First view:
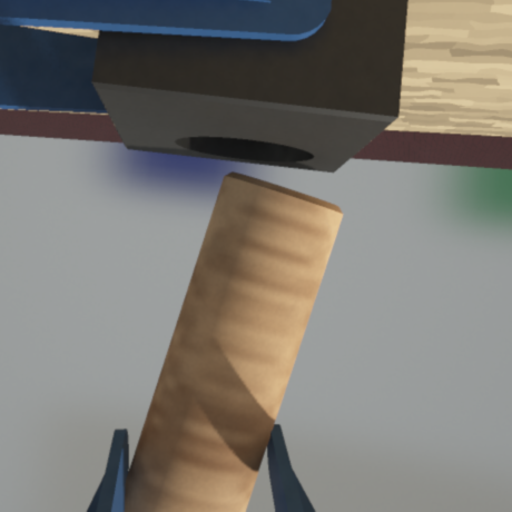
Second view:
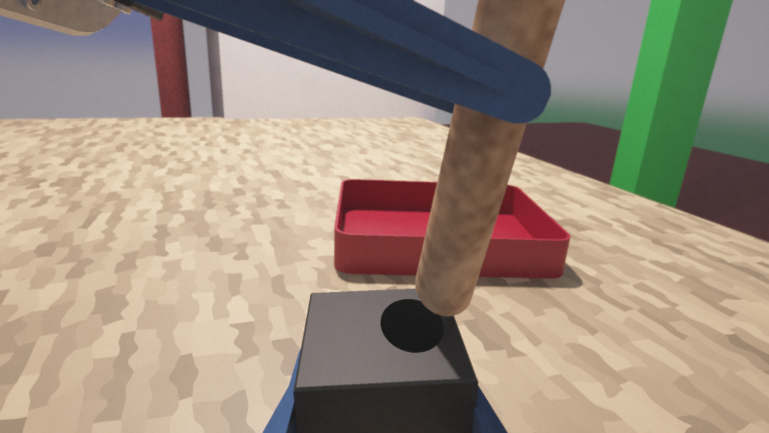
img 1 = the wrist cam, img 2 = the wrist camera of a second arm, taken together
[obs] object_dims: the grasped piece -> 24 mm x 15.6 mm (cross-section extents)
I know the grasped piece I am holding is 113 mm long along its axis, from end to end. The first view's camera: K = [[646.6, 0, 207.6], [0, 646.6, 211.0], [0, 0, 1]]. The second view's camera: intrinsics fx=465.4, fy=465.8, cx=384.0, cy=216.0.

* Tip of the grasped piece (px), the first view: (286, 189)
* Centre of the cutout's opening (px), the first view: (244, 149)
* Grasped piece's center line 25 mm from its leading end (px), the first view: (244, 315)
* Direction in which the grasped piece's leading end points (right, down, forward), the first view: [0.31, -0.95, -0.03]
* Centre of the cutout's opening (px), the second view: (411, 323)
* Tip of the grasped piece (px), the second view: (442, 288)
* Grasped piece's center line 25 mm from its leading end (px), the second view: (463, 210)
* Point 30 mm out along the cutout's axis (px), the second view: (412, 212)
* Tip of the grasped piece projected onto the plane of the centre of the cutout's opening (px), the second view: (442, 303)
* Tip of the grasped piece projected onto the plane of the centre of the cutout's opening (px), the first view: (288, 166)
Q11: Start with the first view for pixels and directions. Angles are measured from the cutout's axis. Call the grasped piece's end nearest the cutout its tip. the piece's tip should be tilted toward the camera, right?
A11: no
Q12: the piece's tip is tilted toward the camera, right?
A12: yes
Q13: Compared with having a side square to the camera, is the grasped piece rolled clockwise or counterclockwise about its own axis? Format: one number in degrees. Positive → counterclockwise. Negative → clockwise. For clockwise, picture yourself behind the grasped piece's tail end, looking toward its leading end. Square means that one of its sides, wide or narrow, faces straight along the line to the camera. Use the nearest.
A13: -17
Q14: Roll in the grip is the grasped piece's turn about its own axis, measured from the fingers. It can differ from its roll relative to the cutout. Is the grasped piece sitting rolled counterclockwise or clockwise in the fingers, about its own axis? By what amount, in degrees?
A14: 9° clockwise
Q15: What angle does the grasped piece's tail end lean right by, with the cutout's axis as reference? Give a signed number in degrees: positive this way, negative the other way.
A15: -12
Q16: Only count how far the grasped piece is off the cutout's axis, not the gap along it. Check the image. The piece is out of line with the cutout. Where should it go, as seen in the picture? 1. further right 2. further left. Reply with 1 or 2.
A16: 2
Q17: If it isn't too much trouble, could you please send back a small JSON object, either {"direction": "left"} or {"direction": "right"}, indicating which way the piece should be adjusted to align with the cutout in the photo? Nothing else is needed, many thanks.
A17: {"direction": "left"}
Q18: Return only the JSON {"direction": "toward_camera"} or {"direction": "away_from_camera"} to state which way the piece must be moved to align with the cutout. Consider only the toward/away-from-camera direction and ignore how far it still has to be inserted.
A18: {"direction": "toward_camera"}
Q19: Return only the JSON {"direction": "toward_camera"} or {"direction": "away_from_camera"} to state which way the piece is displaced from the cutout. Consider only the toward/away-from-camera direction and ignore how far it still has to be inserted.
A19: {"direction": "away_from_camera"}
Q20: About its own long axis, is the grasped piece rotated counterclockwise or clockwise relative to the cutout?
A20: Clockwise
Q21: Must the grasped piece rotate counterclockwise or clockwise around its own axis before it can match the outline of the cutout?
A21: Counterclockwise
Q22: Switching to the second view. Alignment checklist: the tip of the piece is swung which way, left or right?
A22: left
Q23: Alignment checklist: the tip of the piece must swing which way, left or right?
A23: right
